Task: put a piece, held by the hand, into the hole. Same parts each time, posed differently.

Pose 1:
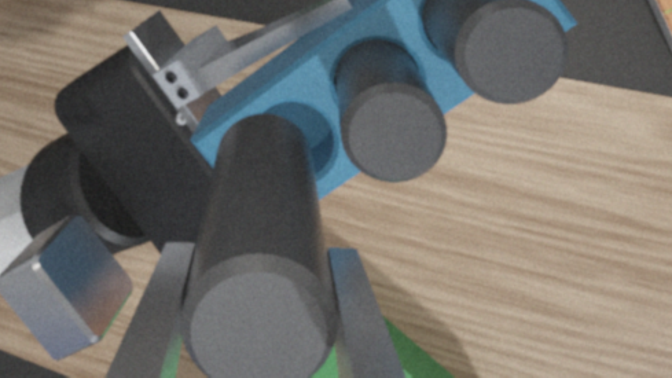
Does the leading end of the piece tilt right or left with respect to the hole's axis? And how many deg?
Left, 5°
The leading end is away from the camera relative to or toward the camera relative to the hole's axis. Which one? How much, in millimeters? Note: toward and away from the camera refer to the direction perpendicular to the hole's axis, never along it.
Toward, 8 mm
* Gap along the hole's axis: 29 mm

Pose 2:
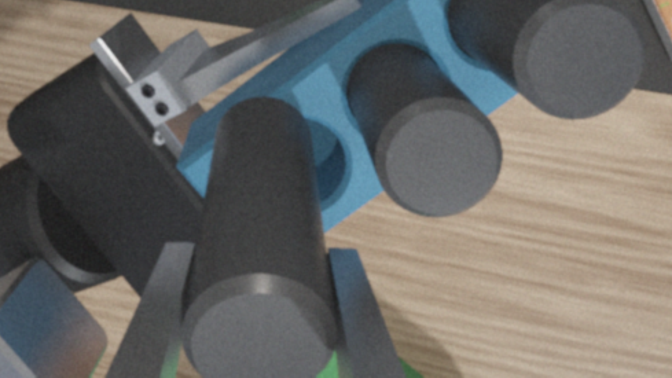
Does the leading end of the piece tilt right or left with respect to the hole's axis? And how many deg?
0°
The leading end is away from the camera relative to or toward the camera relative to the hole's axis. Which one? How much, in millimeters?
Toward, 10 mm
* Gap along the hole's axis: 2 mm

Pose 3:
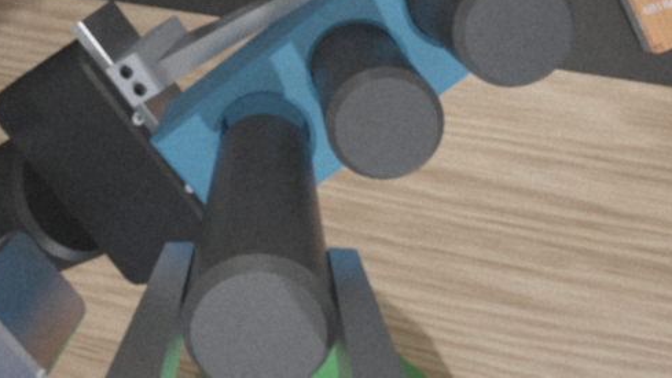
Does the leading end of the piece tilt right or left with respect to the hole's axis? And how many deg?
0°
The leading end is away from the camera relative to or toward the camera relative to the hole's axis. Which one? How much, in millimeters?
0 mm
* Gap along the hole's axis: 10 mm

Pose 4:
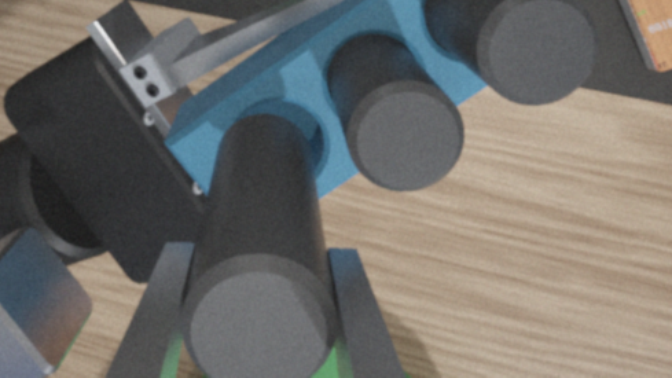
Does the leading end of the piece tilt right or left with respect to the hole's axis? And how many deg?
0°
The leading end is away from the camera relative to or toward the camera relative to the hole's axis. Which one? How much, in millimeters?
Toward, 2 mm
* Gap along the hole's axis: 11 mm

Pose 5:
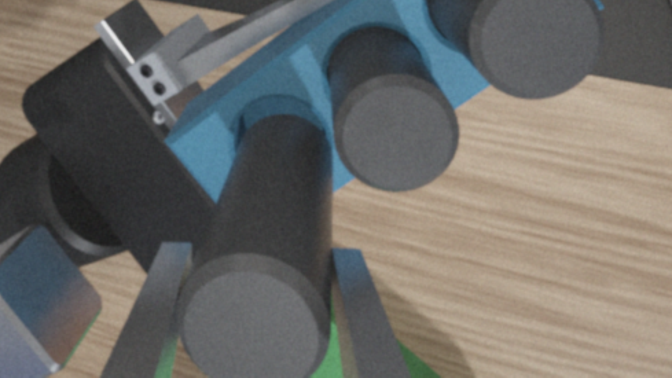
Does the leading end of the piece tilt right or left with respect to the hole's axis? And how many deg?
Right, 2°
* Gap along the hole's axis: 7 mm

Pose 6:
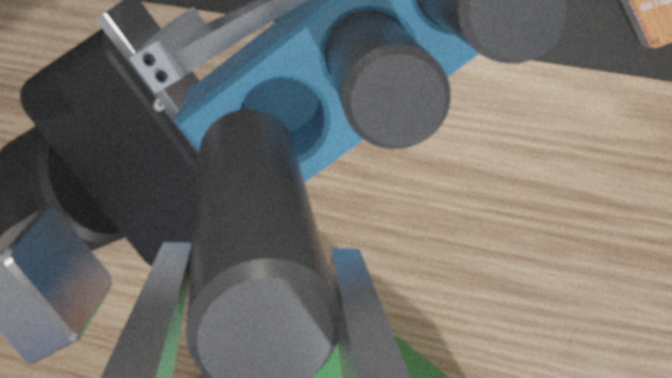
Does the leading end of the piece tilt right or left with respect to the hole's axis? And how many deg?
Left, 6°
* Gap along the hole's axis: 23 mm

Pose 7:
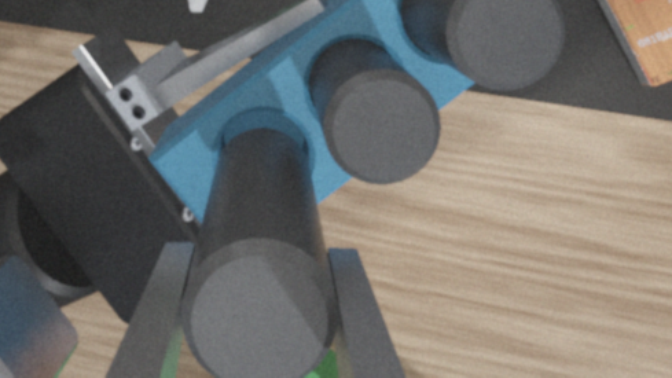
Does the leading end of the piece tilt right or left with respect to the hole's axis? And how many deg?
0°
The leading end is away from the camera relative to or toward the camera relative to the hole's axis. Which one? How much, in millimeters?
Away, 1 mm
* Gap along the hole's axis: 10 mm

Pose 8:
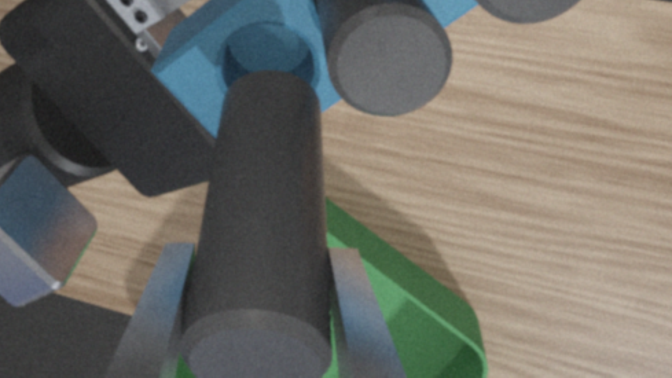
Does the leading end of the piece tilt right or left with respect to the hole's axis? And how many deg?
Right, 1°
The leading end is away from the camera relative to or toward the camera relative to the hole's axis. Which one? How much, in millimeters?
Away, 3 mm
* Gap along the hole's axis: 14 mm
